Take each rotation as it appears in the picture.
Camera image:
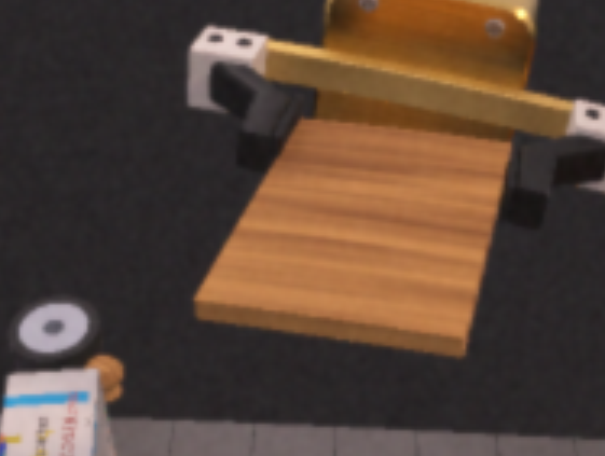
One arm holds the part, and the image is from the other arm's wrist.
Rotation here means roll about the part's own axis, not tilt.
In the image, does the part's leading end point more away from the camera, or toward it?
toward

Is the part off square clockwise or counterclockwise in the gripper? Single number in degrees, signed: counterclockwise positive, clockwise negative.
8
